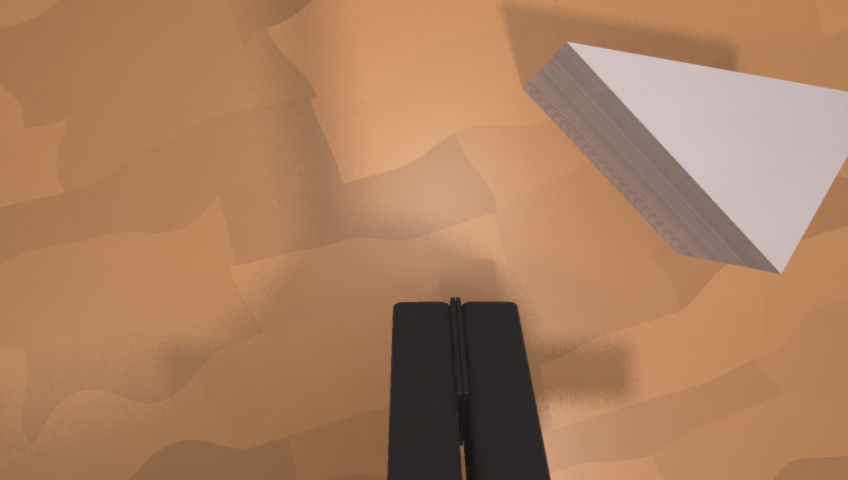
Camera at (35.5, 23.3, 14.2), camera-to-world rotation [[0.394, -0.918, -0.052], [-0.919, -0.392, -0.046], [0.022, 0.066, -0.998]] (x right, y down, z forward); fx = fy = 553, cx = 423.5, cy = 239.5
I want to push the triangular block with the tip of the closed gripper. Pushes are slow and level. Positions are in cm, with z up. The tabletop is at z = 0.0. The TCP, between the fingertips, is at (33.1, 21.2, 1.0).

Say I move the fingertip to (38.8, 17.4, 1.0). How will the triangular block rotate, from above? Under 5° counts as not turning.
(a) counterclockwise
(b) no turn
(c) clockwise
a

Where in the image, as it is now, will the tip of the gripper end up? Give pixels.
(694, 172)

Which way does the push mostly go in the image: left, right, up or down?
right

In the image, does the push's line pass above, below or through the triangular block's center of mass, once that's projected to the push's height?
Below it

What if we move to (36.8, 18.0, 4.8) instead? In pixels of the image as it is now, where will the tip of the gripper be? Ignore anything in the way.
(726, 253)

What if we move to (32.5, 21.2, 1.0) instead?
(442, 350)
